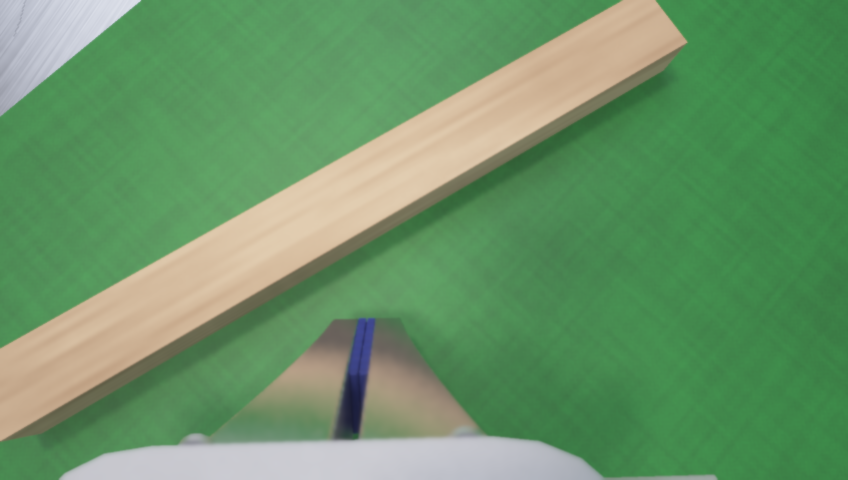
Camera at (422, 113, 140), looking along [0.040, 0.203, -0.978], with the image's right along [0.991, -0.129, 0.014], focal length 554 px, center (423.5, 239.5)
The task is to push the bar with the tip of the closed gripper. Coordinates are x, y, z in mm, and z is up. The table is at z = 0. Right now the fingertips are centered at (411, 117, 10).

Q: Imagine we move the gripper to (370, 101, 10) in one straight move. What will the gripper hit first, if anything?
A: Nothing

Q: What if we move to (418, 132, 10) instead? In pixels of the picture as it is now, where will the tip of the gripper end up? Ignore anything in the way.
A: (390, 278)

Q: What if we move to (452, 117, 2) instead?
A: (536, 323)
